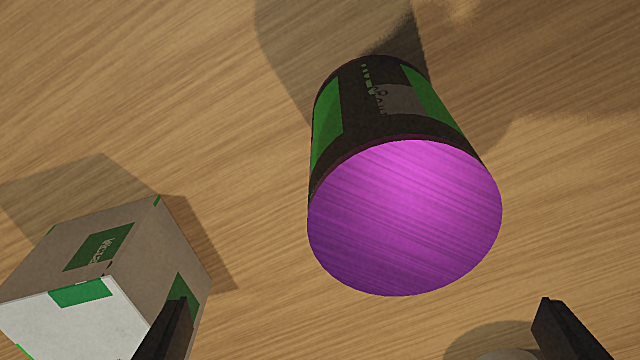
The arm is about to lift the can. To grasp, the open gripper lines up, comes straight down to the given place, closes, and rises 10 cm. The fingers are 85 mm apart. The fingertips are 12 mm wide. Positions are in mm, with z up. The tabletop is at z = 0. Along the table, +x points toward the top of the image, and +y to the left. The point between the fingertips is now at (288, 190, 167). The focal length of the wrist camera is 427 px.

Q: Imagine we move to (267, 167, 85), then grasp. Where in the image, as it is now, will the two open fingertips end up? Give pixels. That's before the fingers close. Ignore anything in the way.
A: (301, 198) and (496, 198)

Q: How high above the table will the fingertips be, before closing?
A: 85 mm

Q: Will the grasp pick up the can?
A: Yes
